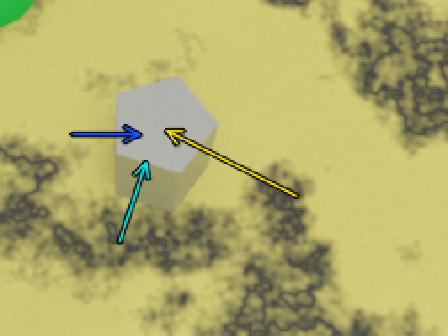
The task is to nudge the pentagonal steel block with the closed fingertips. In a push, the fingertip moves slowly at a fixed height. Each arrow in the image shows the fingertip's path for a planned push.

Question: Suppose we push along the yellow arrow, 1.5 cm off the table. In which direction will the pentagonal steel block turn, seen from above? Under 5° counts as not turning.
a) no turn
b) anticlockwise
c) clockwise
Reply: b
